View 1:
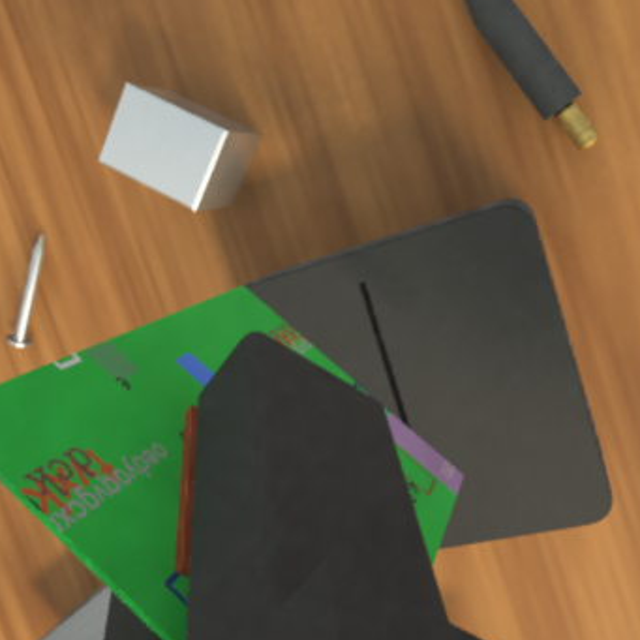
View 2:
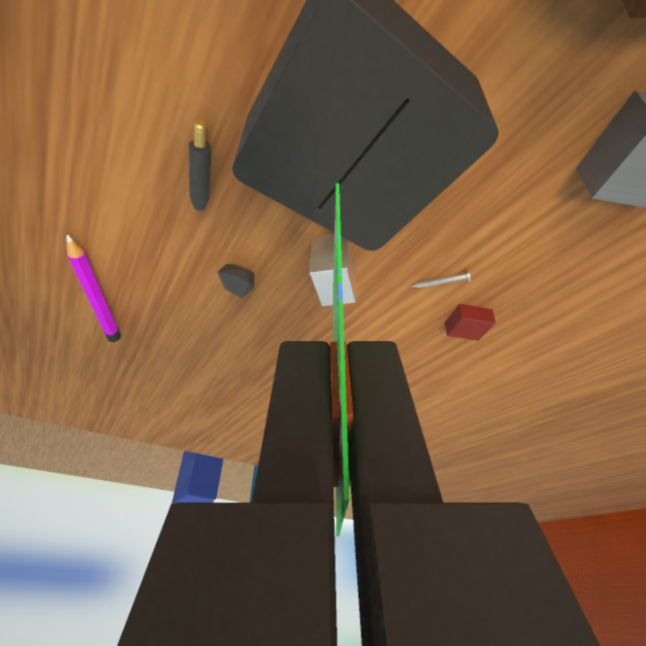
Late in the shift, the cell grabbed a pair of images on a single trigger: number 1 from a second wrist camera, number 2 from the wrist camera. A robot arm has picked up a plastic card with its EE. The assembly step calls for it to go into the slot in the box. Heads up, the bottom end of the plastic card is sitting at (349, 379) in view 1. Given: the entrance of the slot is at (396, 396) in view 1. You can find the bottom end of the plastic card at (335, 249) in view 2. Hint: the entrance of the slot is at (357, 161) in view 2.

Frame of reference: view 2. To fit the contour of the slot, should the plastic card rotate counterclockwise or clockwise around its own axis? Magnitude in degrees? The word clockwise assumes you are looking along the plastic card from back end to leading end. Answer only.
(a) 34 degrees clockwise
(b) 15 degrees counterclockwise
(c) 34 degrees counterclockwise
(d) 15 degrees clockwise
a
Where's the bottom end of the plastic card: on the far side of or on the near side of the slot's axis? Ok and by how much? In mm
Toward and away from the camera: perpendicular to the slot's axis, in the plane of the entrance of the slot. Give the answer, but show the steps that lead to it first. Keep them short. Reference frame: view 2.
View 2: leading end at (335, 249), slot at (357, 161)
View 1: leading end at (349, 379), slot at (396, 396)
Let g be the gap along the axis, d the offset away from view 2's camera, and s the offset to the right in view 2
s ≈ -7.9 mm
In view 2 it looks 27.8 mm out along the axis: 0.54 g + 0.84 d + 0.04 s = 27.8
In view 1 it looks -9.1 mm across the axis (right is positive): -0.99 d - 0.16 s = -9.1
Solving: g = 35.8 mm, d = 10.5 mm
Final answer: far side, 10.5 mm
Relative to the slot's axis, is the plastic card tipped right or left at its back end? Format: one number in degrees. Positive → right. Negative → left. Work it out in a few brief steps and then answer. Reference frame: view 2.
Leading end at (335, 249)
50 mm back along its center line: (338, 379)
If it were straight, that would be at (331, 377)
The difference has a component of 6.6 px right
At about 3.62 px/mm, that's 6.6 / 3.62 = 1.8 mm
Its back end leans asin(1.8 / 50) = 2° that way, so its leading end points left
Final answer: 2
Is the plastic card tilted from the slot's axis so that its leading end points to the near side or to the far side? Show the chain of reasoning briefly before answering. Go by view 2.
If it were straight, the plastic card would be seen about 44° from end-on
It's seen about 46° from end-on
Its back end leans 46 - 44 = 2° to the far side, so its leading end points to the near side
Final answer: near side
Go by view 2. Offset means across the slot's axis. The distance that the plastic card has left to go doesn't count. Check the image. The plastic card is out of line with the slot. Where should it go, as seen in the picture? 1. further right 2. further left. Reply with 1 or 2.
1
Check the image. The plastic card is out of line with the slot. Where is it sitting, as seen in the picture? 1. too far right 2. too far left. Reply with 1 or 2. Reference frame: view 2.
2
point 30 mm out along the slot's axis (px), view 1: (373, 435)
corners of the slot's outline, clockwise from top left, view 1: (359, 287), (365, 285), (432, 502), (426, 503)
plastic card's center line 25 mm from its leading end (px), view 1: (311, 417)
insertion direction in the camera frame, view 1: [0.34, -0.21, 0.92]
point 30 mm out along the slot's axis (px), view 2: (358, 213)
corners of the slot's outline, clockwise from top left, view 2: (404, 101), (407, 103), (321, 208), (318, 207)
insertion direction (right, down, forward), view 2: [0.04, -0.82, 0.58]
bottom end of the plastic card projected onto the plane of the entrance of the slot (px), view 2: (337, 185)
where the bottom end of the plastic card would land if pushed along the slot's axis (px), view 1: (380, 341)
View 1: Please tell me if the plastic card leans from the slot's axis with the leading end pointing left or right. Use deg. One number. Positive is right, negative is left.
3
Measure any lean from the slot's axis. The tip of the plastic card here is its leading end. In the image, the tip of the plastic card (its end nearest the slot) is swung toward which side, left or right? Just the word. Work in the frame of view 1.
right
